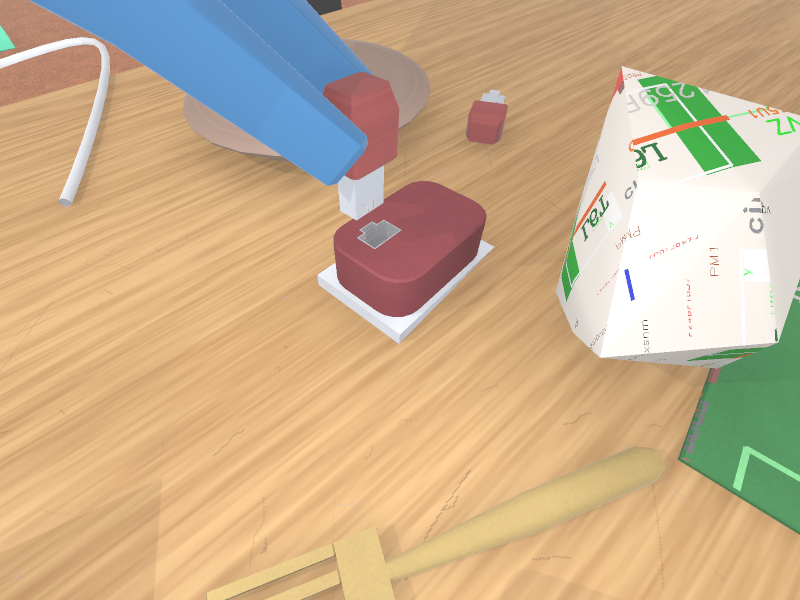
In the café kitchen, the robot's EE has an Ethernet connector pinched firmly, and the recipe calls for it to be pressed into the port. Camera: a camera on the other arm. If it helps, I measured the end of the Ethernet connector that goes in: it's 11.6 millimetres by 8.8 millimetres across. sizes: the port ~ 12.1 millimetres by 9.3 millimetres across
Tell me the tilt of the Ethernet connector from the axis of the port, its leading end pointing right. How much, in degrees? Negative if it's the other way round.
0
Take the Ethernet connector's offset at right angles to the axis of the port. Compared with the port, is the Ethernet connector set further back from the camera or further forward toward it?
Further forward
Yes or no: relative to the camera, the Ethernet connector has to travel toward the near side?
No
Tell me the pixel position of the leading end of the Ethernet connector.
[362, 207]
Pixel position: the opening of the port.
[379, 233]
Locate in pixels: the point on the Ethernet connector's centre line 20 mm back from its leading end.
[359, 142]
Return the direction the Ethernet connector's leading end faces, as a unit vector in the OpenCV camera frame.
[-0.04, 0.66, 0.75]
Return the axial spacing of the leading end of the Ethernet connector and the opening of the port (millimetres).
11.8
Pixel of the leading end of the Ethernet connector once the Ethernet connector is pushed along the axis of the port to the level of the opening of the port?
[363, 238]
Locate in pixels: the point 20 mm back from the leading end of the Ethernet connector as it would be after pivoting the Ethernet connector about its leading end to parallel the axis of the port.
[359, 142]
